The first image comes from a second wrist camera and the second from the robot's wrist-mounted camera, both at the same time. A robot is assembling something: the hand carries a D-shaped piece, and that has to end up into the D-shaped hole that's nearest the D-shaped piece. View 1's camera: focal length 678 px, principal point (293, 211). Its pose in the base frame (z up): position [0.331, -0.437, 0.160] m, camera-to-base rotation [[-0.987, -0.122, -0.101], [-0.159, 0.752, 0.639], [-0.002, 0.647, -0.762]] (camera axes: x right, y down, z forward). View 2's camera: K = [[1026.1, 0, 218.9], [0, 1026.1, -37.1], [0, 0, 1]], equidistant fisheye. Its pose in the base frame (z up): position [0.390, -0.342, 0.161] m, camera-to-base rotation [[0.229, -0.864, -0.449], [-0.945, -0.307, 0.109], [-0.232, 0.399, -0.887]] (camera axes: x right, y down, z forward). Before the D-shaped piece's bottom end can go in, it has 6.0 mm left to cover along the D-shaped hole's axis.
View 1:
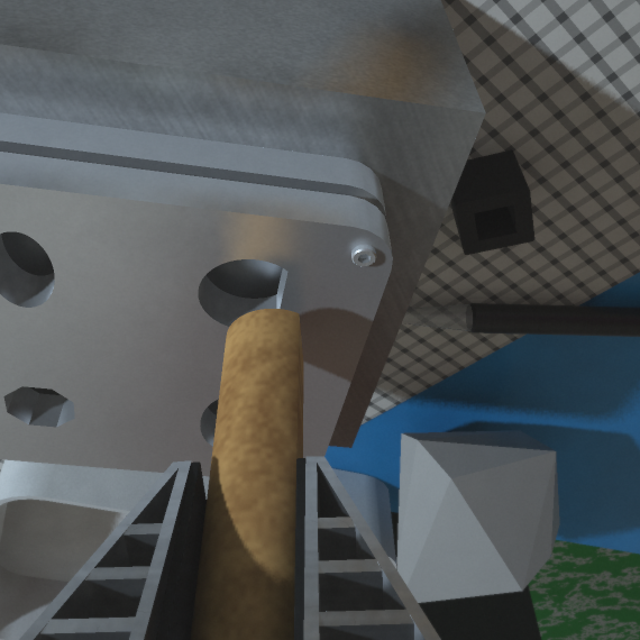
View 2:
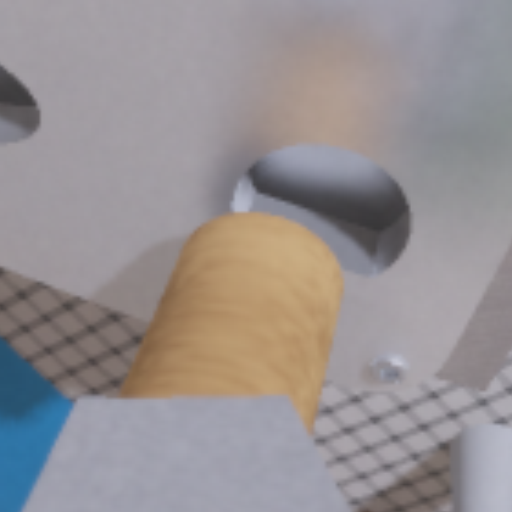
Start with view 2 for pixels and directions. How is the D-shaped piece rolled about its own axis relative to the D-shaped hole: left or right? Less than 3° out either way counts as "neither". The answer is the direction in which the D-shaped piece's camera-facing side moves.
left
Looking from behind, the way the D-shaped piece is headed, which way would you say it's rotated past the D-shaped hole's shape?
Counterclockwise.
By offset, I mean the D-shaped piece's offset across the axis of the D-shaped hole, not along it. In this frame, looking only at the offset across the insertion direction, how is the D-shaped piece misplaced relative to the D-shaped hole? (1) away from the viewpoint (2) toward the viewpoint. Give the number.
1
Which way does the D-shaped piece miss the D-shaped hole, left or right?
left
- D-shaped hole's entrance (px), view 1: (250, 296)
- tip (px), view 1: (274, 340)
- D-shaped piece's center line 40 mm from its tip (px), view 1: (261, 587)
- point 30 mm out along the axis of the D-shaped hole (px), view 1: (239, 453)
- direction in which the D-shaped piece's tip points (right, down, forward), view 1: [0.02, -0.65, 0.76]
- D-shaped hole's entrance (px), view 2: (321, 219)
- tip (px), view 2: (260, 278)
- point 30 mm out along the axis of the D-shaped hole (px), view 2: (261, 444)
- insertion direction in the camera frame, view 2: [0.23, -0.40, 0.89]
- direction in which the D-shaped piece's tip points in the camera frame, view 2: [0.23, -0.38, 0.89]
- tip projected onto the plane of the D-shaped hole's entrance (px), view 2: (272, 241)
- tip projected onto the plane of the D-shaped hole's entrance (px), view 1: (275, 314)
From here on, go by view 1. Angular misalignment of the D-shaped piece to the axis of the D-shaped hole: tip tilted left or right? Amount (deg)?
right, 1°
